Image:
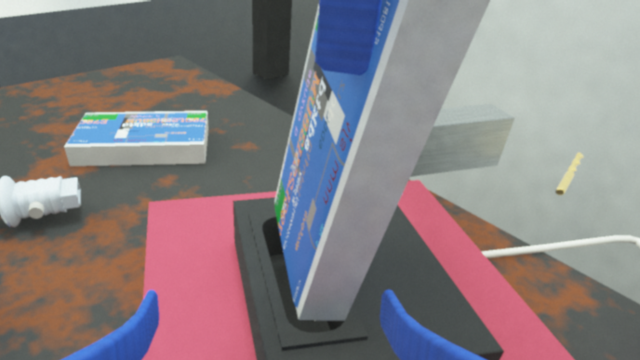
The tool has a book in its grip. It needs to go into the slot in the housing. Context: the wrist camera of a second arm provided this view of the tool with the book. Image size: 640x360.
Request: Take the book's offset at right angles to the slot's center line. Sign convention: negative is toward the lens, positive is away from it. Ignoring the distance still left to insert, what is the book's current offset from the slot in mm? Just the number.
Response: 2.9
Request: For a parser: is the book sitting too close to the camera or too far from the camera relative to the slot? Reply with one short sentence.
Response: It is too far from the camera.
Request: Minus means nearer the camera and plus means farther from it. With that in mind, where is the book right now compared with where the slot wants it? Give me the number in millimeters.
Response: +2.9 mm
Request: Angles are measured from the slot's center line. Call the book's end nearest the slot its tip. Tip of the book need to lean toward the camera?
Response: Yes
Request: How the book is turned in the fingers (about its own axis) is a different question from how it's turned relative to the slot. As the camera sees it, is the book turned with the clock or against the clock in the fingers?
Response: against
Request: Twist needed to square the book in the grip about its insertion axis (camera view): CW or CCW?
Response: CW
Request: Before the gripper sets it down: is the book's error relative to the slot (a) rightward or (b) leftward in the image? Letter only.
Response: a
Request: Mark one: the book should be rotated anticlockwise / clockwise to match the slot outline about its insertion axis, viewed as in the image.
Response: anticlockwise
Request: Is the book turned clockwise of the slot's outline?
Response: Yes.
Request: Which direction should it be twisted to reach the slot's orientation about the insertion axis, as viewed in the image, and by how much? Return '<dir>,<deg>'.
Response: counterclockwise,3
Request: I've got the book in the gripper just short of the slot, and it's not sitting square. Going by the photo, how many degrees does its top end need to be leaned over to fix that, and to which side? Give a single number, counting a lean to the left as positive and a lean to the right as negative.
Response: 9°
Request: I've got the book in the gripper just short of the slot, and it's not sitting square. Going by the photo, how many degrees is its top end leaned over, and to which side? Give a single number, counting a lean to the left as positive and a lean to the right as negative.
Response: -9°
